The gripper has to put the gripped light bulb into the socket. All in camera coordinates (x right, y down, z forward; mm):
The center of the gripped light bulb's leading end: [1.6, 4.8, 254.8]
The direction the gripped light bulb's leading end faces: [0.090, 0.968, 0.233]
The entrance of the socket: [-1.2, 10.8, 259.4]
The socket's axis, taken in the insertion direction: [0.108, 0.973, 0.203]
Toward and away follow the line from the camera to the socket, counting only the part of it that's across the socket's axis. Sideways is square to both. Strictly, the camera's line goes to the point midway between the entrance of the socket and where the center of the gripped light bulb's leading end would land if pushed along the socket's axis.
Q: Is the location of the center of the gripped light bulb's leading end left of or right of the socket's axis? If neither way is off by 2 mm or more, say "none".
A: right

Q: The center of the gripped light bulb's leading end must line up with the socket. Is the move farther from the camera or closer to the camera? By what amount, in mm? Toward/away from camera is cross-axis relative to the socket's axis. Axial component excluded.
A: farther, 3 mm

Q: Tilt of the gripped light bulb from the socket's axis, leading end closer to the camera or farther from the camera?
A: farther

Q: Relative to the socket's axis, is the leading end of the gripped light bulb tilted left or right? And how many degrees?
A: left, 1°
